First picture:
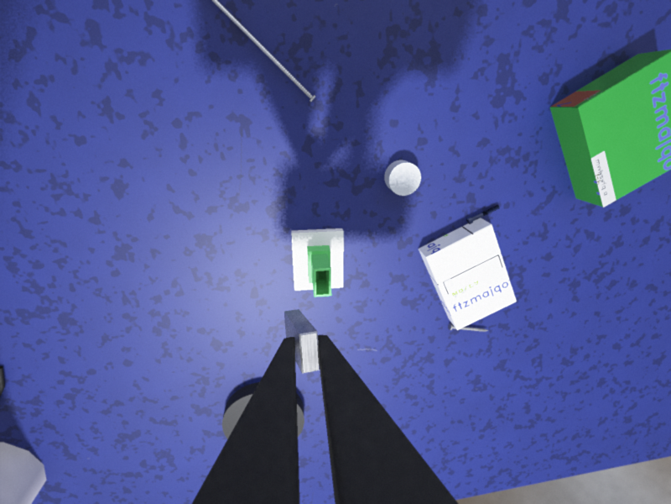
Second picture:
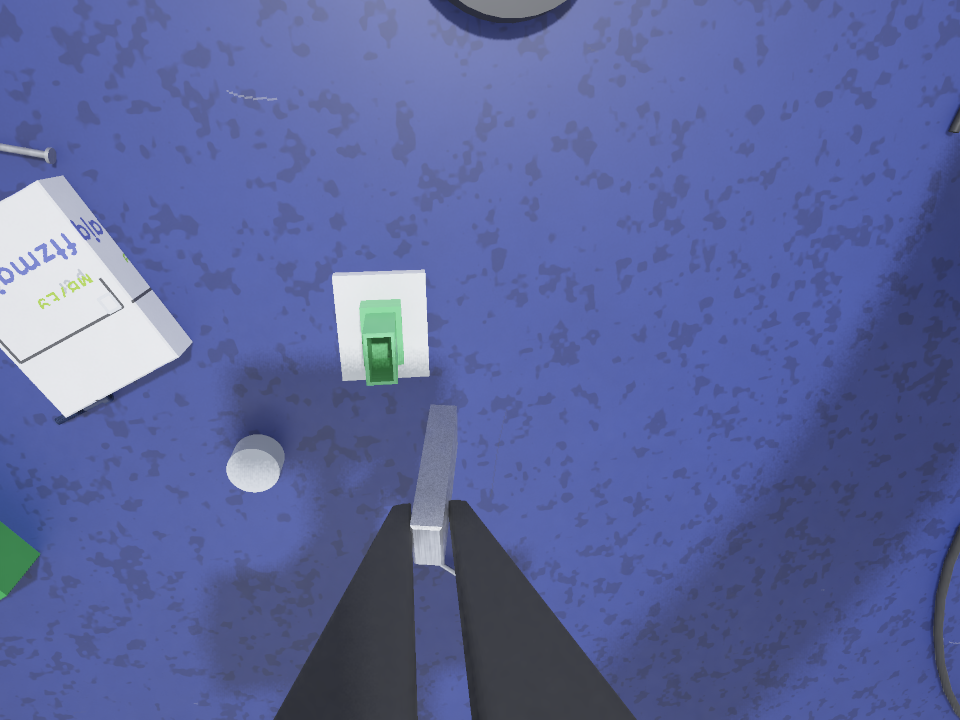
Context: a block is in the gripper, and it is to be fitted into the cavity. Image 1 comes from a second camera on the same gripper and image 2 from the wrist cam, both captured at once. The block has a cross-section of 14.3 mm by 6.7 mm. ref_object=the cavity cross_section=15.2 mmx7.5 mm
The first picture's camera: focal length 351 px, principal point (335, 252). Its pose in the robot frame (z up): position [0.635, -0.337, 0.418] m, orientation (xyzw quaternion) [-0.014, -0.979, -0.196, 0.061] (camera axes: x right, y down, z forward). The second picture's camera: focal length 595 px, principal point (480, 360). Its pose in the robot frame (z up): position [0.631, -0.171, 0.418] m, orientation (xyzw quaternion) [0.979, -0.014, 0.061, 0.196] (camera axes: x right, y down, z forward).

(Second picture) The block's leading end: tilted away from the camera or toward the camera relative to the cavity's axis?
toward
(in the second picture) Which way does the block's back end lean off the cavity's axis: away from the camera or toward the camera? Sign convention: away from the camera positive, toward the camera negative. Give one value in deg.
+18
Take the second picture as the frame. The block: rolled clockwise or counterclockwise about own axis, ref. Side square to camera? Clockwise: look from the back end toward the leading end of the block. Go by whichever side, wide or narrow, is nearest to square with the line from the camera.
counterclockwise
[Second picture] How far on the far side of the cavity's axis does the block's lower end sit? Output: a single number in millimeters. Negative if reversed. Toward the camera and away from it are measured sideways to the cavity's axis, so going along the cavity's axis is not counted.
+1.1
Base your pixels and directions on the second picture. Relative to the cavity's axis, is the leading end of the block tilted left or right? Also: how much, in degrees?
10 degrees right
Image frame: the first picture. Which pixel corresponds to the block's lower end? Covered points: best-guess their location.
(292, 325)
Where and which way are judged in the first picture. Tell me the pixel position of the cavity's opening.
(322, 282)
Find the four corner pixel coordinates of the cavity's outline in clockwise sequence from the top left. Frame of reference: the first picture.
(315, 271), (329, 270), (329, 294), (316, 295)
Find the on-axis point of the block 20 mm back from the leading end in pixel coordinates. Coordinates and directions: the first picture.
(301, 338)
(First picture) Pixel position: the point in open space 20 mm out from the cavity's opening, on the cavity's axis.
(326, 300)
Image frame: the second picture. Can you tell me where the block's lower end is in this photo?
(444, 423)
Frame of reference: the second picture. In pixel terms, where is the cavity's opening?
(380, 359)
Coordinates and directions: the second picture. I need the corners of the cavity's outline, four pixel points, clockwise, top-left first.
(366, 338), (390, 336), (393, 381), (370, 382)
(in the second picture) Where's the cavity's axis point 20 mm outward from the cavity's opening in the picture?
(378, 386)
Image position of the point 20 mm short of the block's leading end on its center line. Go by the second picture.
(435, 486)
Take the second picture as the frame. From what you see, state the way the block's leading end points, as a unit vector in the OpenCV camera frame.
[0.06, -0.65, 0.76]
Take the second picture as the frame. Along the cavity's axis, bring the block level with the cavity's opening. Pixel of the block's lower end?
(435, 361)
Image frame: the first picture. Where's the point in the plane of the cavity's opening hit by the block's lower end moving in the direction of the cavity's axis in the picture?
(291, 282)
